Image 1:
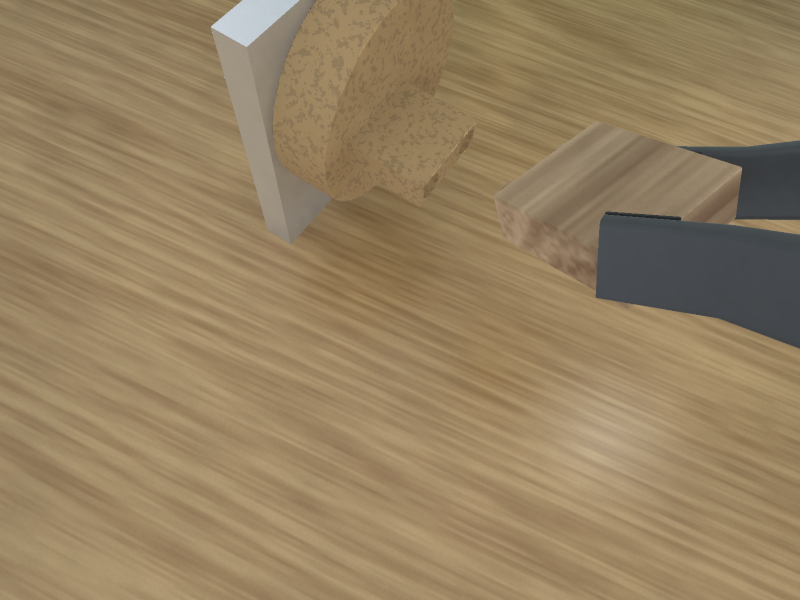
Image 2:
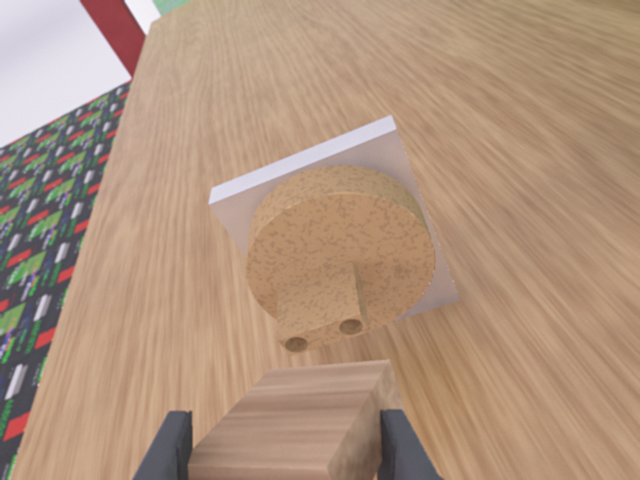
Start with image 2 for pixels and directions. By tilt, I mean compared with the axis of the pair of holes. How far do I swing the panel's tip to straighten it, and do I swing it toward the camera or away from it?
22°, toward the camera
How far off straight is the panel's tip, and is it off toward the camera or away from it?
22°, away from the camera
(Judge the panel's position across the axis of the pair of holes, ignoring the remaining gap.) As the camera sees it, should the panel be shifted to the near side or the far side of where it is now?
the far side
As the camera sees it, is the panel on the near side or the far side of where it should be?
the near side
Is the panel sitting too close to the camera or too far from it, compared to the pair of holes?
Too close
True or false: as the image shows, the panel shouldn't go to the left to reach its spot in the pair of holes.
False
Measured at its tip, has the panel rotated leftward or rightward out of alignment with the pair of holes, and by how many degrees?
Rightward, 25°
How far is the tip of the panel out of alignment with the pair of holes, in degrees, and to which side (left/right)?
25 degrees, right
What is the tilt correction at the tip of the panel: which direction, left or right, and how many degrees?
Left, 25°
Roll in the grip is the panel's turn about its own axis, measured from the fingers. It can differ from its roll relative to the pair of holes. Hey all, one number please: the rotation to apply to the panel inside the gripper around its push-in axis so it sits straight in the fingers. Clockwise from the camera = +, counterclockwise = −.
21°
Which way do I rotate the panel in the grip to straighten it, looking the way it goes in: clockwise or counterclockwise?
clockwise
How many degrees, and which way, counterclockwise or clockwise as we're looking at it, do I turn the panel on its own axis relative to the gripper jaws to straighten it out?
21 degrees clockwise
